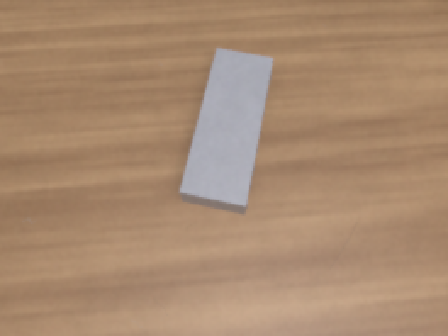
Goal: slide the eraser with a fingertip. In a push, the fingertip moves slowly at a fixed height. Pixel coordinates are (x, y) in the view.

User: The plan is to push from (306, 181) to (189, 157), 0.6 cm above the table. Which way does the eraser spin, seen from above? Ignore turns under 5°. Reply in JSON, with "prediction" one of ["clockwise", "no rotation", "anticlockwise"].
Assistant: {"prediction": "clockwise"}
